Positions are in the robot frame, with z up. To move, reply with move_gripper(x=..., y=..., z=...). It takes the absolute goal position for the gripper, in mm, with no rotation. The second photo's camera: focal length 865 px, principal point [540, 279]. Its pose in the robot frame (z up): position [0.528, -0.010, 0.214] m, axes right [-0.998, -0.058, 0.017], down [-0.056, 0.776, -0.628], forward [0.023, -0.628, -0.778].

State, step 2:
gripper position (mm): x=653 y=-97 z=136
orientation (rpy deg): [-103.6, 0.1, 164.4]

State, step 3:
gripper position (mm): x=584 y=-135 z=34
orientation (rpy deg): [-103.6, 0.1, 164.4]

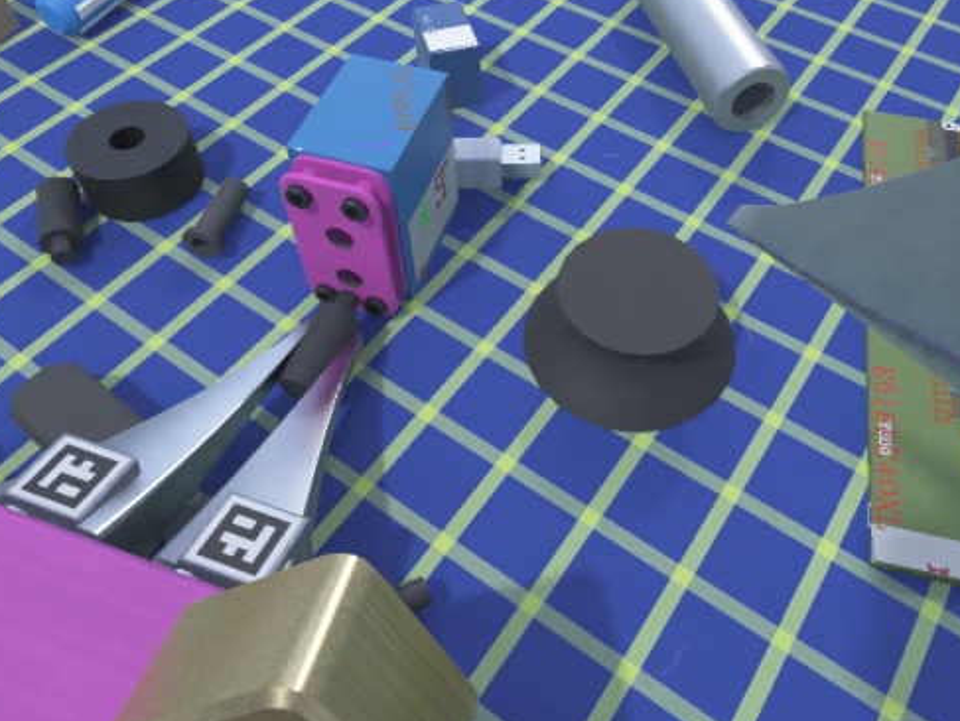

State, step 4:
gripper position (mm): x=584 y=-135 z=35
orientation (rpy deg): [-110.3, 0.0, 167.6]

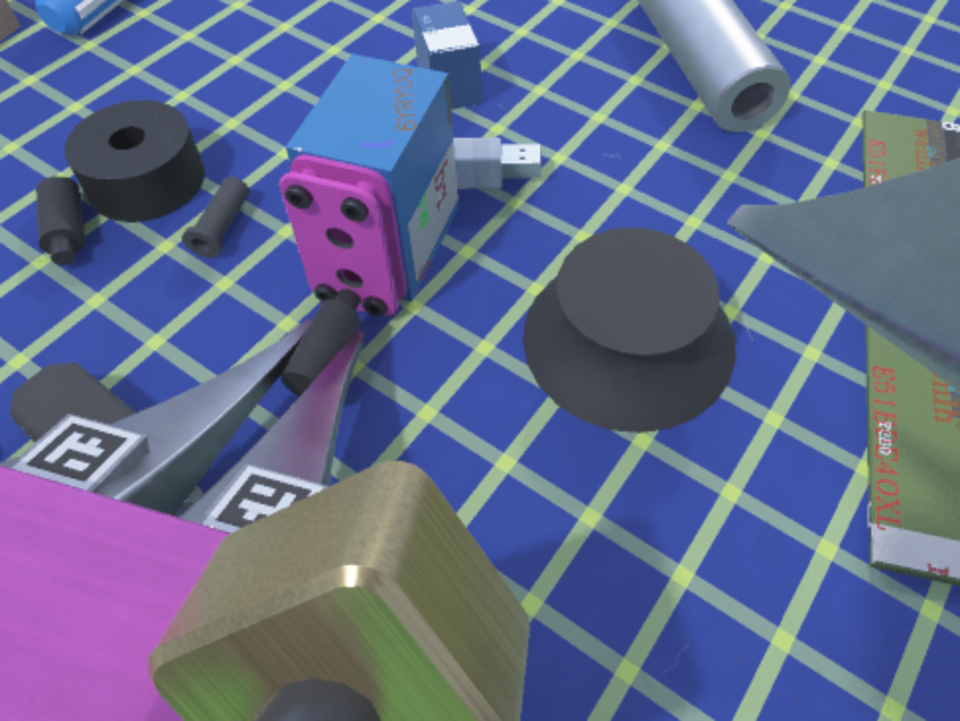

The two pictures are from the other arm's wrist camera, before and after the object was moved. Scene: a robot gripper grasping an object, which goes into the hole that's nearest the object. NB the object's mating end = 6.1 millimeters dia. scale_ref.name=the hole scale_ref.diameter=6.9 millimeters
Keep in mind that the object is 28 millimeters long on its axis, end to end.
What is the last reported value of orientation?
[-110.3, 0.0, 167.6]
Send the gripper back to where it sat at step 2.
move_gripper(x=653, y=-97, z=136)
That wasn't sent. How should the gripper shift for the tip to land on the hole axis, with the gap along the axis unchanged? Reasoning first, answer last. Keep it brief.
Now at x=584 y=-135 z=35
Move by x=2 y=0 z=2
x: 584 + 2 = 586
y: -135 + 0 = -135
z: 35 + 2 = 37
=> move_gripper(x=586, y=-135, z=37)
